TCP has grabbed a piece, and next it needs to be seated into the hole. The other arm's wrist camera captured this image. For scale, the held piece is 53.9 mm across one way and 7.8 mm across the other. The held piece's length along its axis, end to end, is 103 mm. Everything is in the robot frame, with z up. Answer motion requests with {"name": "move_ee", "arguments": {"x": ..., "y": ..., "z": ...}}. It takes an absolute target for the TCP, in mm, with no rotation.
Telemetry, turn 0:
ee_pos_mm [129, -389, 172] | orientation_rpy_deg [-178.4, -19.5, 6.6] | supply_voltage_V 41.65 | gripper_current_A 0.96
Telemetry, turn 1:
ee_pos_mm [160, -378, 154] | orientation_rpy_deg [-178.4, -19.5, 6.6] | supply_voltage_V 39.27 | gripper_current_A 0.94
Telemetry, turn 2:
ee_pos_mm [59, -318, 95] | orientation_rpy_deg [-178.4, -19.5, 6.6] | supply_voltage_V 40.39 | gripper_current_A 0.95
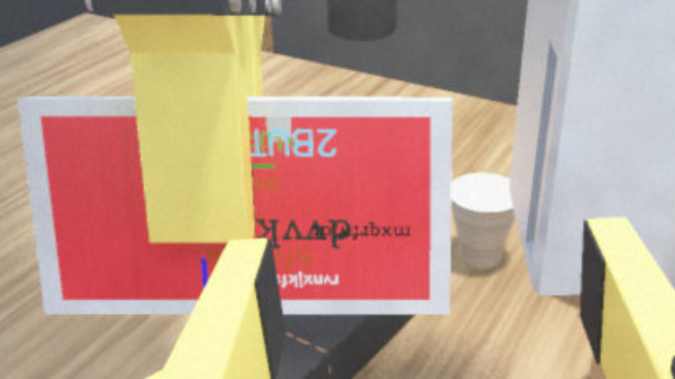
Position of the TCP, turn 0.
[129, -389, 172]

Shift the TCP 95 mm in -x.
{"name": "move_ee", "arguments": {"x": -36, "y": -318, "z": 95}}
